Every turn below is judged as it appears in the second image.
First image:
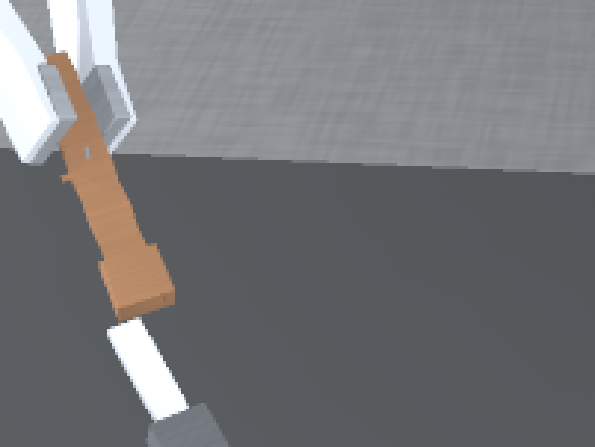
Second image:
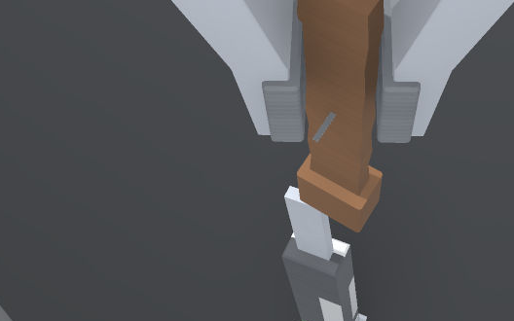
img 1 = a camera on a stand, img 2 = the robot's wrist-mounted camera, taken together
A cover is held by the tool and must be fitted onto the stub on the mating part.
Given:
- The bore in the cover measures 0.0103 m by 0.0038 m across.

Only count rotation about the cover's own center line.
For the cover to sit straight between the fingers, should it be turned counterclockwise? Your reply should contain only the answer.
yes
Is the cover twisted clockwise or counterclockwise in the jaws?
clockwise
